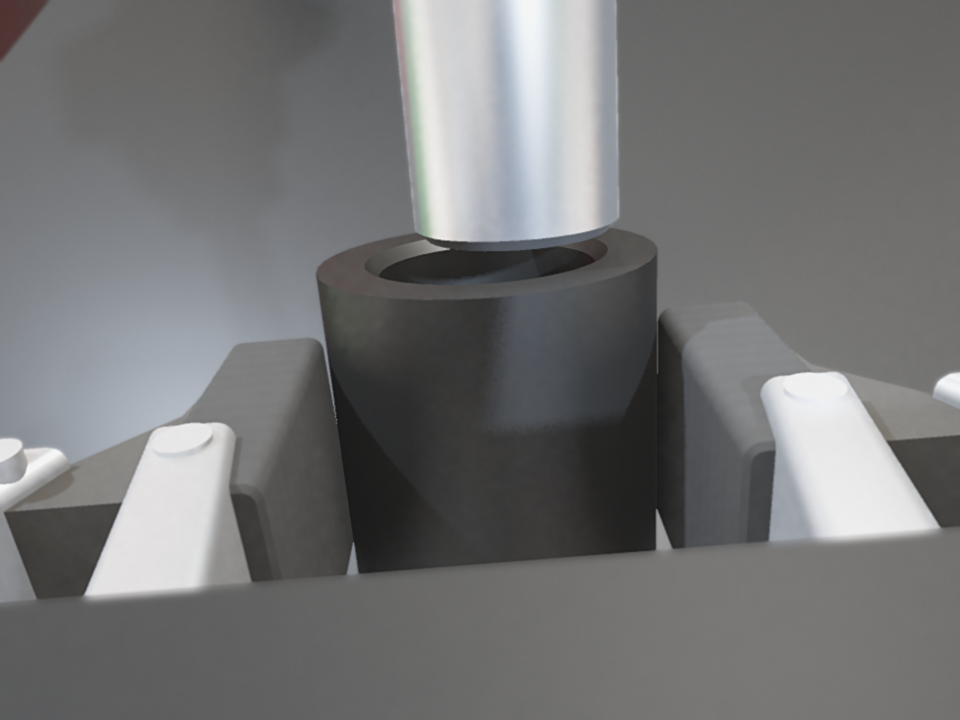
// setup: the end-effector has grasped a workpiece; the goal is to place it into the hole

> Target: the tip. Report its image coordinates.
(516, 231)

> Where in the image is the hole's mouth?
(485, 254)

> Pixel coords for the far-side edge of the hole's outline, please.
(486, 234)

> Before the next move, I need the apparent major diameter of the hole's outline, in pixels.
216 px

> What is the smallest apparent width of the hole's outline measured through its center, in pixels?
46 px

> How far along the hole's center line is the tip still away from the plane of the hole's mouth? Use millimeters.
2.4 mm

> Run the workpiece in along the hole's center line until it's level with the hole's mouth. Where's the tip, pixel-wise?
(517, 254)

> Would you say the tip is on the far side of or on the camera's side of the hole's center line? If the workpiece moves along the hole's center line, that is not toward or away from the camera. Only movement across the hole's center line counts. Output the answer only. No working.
Camera's side

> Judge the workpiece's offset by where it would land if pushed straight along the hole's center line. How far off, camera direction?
1.0 mm too close to the camera.

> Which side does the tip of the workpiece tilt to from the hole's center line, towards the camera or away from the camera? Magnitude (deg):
0°

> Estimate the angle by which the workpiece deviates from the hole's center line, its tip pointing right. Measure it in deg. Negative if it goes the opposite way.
0
